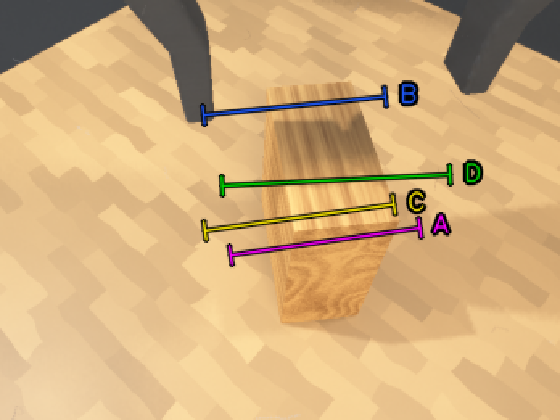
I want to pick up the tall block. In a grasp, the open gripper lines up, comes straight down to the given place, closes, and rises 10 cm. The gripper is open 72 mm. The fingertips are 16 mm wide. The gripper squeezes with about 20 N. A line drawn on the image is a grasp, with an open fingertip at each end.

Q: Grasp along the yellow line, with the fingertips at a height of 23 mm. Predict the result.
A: It's held firmly, and lifts cleanly.
